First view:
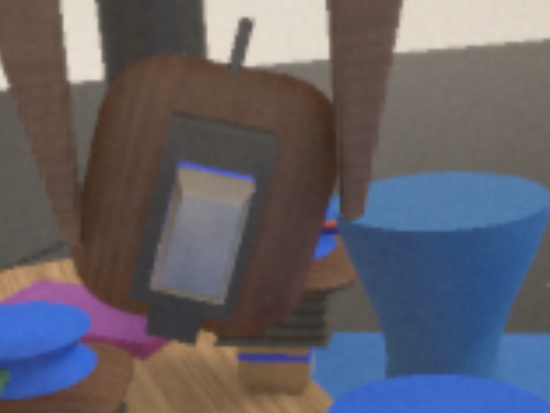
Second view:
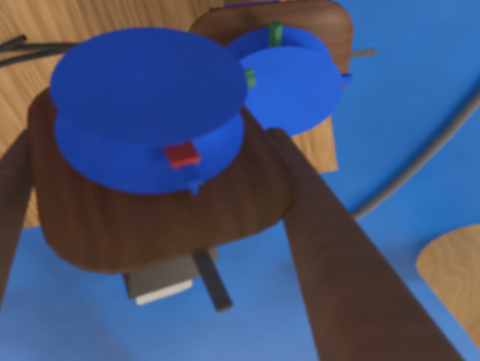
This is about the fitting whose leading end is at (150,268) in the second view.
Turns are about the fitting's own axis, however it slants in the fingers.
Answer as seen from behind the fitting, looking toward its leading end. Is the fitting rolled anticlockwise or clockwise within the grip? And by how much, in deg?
Anticlockwise, 18°

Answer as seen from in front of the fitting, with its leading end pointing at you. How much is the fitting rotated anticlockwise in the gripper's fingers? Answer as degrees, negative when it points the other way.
-18
